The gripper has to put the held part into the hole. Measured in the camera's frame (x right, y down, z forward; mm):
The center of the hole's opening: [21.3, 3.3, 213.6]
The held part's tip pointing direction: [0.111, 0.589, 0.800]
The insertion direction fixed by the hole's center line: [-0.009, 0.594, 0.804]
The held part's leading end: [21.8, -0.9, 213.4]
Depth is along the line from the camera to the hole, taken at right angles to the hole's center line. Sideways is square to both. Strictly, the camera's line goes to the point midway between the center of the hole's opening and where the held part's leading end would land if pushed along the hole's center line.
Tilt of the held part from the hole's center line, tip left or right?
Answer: right
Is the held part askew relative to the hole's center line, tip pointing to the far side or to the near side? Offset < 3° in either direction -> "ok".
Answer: ok
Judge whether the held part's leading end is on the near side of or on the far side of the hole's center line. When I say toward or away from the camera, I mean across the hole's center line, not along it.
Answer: far side
